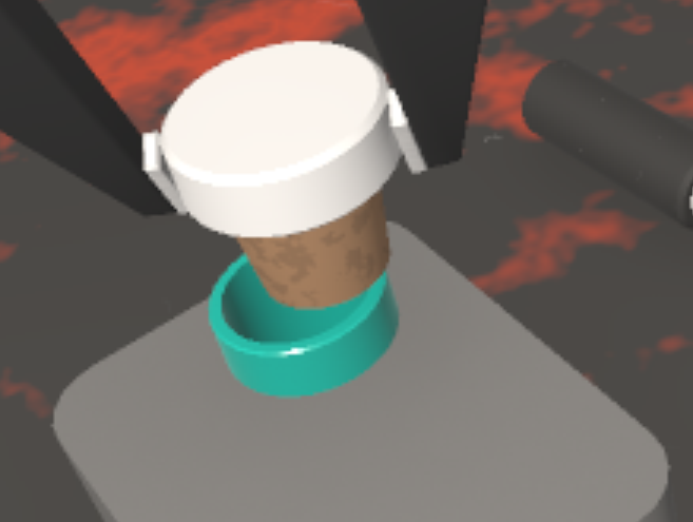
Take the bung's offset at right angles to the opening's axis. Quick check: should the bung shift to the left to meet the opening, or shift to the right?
It should shift to the left.
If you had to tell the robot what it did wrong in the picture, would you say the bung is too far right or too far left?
I'd say it's too far right.
